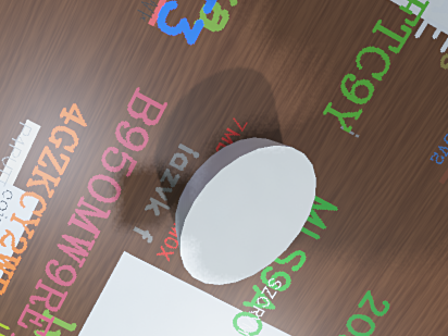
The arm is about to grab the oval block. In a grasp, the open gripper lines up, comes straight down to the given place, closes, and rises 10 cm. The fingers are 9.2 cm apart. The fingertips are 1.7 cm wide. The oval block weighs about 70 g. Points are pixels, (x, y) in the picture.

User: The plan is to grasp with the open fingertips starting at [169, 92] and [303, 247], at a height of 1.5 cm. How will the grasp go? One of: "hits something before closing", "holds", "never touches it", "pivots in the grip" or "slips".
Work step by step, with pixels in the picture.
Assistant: Way in: clear.
The fingers overlap it by 2.1 cm from their tips.
Width at the pads: 4.2 cm
Once gripped, the pads press on it head-on.
Weight: about 70 g
Center of mass: [237, 206], 1.0 cm horizontally from the middle of where it's gripped
The pads can hold that.
Answer: holds
